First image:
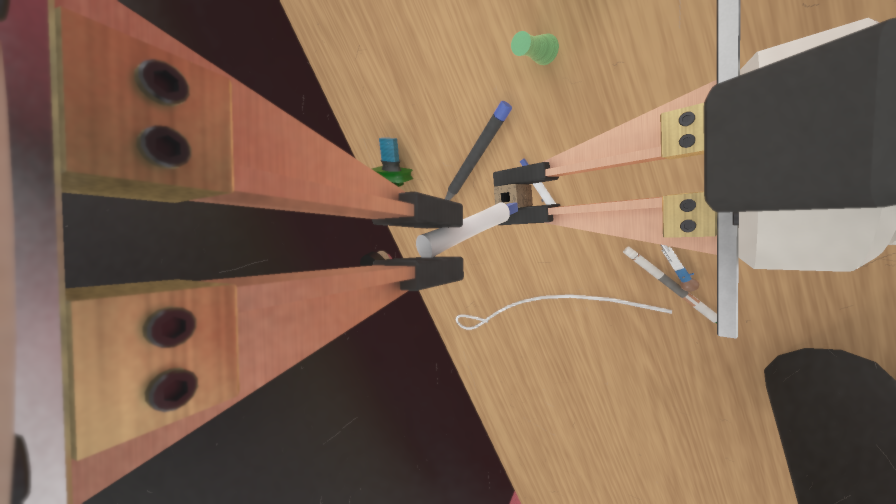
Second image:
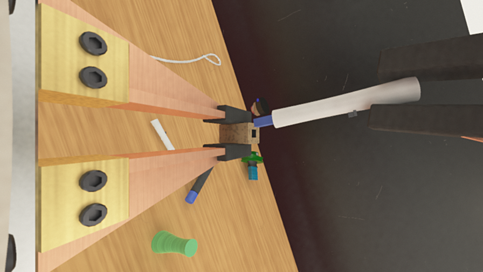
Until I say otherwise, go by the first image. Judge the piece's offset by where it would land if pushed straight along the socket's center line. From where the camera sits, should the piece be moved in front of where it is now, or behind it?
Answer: behind

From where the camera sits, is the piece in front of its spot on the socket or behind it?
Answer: in front

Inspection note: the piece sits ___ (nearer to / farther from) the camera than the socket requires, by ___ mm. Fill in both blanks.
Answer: Nearer to, 6.8 mm

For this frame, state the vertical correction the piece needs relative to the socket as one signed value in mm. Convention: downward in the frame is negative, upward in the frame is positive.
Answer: +5.4 mm

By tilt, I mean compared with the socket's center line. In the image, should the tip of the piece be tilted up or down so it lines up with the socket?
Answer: down

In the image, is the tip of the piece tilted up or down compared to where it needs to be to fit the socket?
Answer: up

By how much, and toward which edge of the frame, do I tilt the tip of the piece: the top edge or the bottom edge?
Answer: 10° toward the bottom edge

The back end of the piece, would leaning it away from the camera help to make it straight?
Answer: No

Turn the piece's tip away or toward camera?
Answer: away
